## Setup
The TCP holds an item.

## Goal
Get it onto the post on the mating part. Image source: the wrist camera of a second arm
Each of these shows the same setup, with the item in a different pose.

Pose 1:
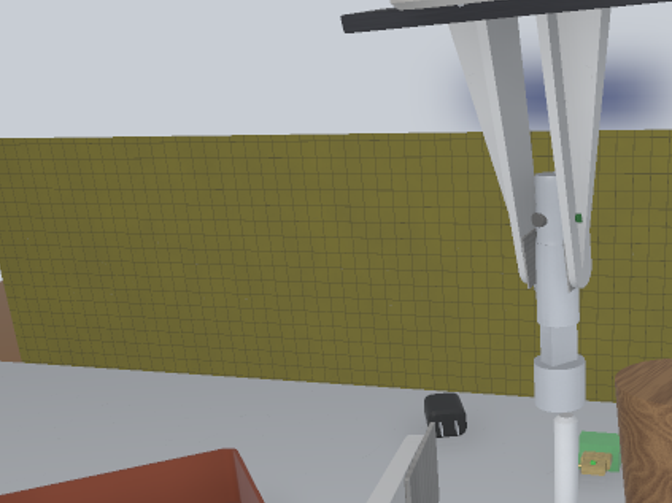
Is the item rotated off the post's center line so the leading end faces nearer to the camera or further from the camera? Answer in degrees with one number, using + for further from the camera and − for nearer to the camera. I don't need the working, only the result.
4
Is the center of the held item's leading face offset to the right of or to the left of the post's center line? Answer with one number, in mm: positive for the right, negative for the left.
-3
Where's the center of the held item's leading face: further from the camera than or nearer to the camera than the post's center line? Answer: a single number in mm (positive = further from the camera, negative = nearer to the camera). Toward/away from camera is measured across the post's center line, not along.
3

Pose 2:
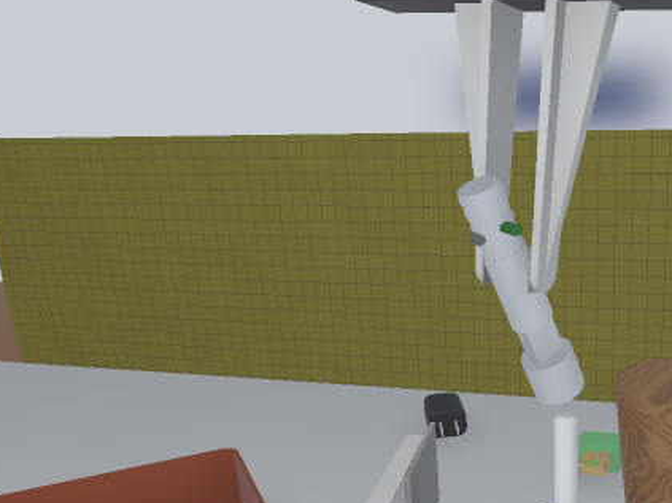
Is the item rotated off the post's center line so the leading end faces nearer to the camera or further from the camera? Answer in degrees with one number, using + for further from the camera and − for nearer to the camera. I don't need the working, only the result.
20
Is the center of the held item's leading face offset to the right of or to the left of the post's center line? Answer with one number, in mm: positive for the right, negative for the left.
-2
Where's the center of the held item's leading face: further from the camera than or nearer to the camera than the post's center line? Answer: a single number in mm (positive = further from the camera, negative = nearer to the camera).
1

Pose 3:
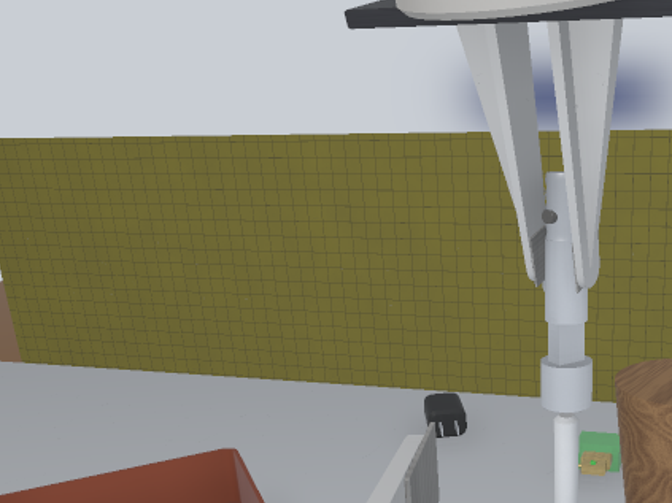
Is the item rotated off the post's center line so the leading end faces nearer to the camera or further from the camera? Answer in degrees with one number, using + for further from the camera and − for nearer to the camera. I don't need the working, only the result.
0
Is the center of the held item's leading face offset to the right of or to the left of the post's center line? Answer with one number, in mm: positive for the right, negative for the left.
0
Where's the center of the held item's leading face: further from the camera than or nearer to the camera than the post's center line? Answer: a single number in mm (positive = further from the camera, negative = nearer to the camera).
0
